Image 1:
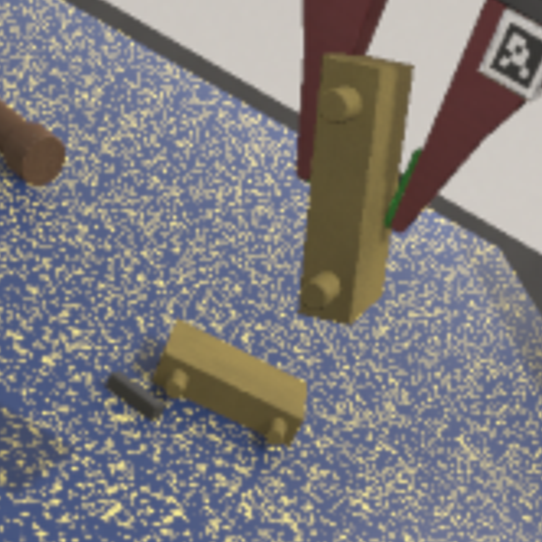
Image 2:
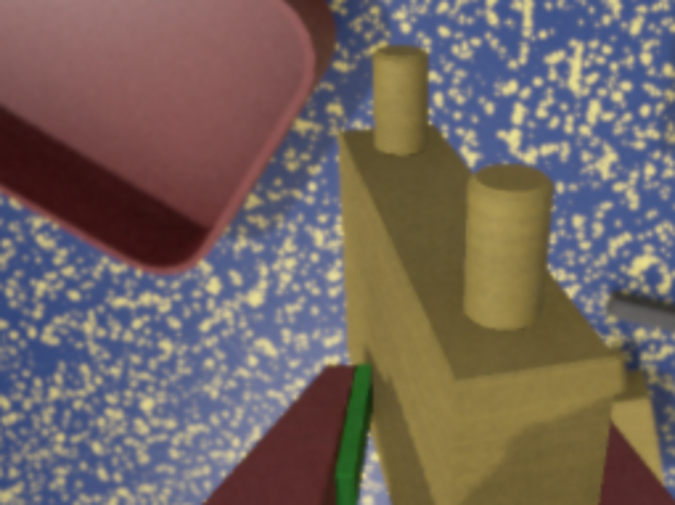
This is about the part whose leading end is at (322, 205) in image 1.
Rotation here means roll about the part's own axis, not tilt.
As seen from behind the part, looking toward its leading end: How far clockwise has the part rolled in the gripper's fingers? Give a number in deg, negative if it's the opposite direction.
+16
